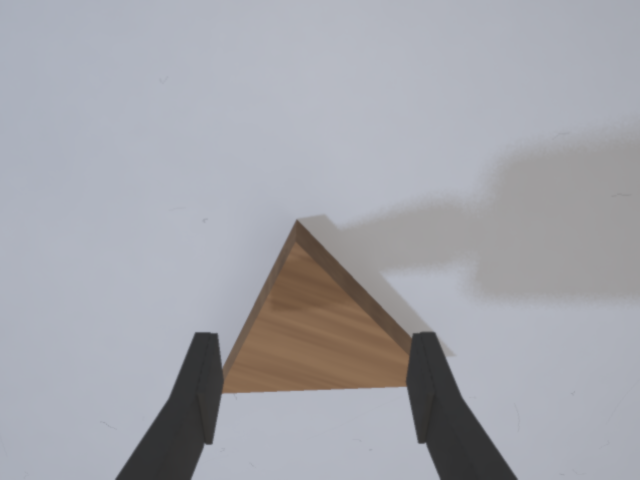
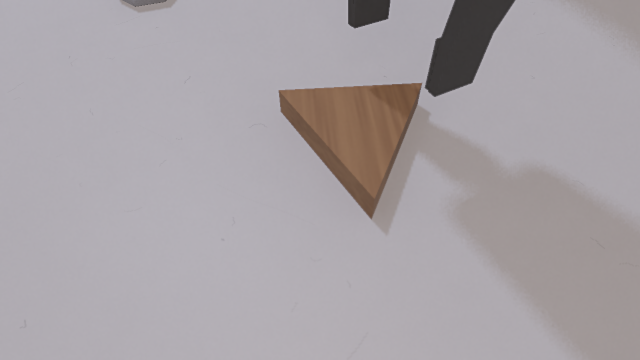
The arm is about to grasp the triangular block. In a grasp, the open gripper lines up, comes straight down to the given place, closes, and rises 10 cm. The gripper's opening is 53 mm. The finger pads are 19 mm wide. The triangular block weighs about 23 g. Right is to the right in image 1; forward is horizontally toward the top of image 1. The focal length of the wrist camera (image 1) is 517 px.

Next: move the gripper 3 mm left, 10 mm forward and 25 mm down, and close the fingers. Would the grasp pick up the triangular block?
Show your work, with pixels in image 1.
Open fingertips: (221, 275) and (390, 275)
Their height above the table: 17 mm
Way in: clear.
Between the pads: nothing. They close 3 mm short of it.
Answer: No.

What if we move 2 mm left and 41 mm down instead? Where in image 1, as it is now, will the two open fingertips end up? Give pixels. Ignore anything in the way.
(232, 272) and (384, 272)
